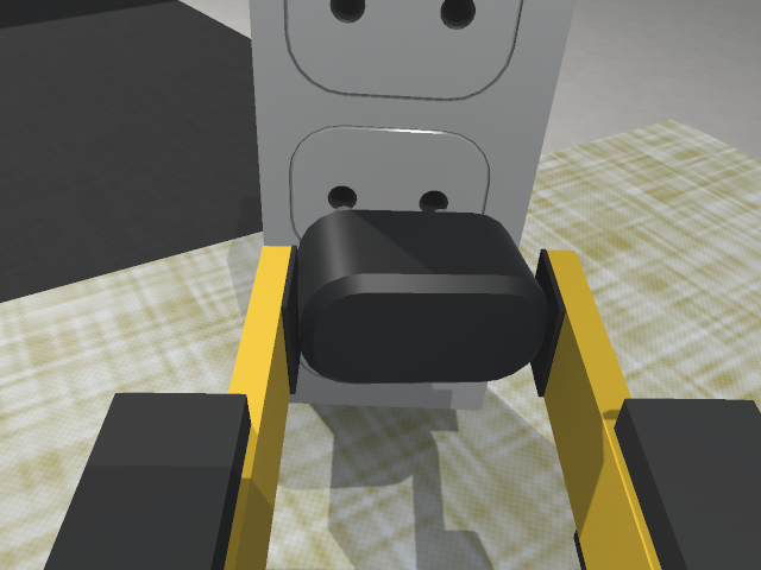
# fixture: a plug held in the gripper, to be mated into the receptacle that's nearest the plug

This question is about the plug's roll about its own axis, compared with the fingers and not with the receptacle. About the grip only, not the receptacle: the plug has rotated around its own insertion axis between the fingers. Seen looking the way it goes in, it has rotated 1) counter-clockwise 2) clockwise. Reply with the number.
2
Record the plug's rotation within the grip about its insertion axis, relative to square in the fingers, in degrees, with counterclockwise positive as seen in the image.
-4°
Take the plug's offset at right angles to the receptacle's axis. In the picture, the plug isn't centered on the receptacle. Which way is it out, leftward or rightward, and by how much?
Rightward, 0.7 mm
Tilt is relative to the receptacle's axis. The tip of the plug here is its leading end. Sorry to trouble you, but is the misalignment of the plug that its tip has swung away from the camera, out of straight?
Yes
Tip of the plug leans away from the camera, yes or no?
Yes
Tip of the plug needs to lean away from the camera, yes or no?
No
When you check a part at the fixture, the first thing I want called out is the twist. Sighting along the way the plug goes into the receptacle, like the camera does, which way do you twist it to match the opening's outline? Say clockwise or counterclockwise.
counterclockwise
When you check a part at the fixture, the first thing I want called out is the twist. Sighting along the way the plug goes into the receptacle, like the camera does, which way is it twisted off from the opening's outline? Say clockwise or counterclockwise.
clockwise
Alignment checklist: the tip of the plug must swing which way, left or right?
right
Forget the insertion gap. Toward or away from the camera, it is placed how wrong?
Too much toward the camera
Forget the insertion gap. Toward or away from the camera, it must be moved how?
Away from the camera
